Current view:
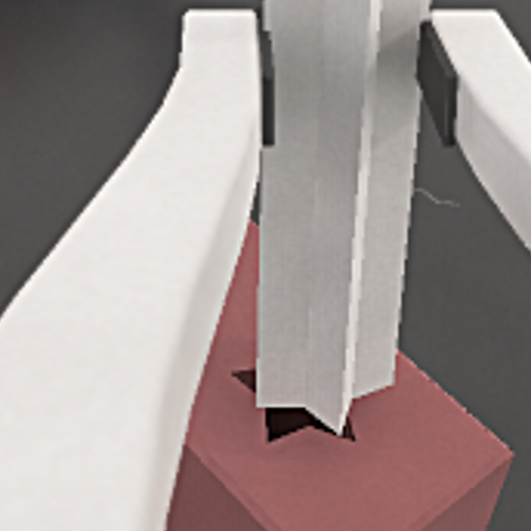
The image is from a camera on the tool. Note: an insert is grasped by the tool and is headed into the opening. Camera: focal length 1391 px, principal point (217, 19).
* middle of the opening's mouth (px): (303, 391)
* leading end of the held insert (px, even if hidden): (318, 384)
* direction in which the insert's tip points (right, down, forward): [0.00, 0.84, 0.54]
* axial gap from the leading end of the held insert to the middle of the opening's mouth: 4 mm
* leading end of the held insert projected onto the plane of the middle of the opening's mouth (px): (314, 403)
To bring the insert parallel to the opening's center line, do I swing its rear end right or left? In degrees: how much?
right, 6.4 deg
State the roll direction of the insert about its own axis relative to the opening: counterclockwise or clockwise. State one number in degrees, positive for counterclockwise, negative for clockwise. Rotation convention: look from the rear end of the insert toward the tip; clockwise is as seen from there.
-28.4
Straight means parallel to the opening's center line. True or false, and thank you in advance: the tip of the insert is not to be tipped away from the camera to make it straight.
False
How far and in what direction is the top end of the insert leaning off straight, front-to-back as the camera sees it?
3.5° away from the camera
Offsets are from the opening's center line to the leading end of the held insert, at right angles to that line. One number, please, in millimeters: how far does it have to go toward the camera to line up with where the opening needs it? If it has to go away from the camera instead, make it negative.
-1 mm
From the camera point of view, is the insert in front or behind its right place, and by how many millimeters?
In front, 1 mm
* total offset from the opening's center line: 2 mm
